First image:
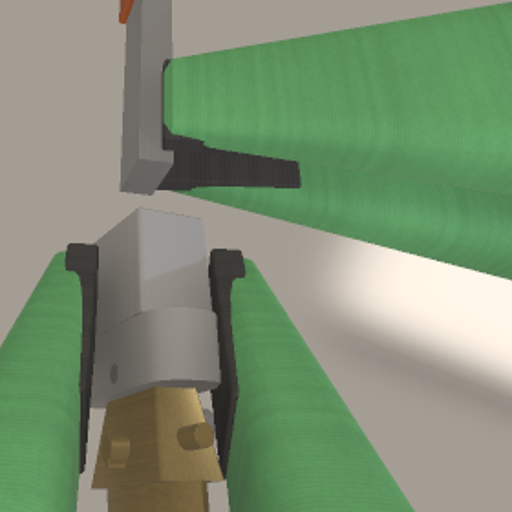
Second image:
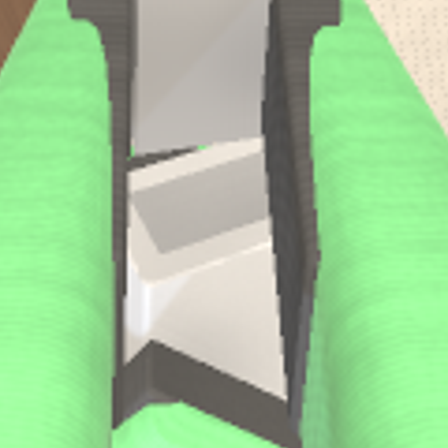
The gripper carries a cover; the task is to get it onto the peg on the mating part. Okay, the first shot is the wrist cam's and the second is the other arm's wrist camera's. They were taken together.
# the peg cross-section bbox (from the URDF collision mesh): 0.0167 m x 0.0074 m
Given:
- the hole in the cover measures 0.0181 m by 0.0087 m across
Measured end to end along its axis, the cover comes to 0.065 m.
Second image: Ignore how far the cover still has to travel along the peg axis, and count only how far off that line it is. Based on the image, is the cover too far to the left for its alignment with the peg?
No

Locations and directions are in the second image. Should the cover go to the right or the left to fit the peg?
It should go to the left.

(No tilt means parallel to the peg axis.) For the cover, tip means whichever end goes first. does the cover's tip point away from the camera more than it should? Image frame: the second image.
yes
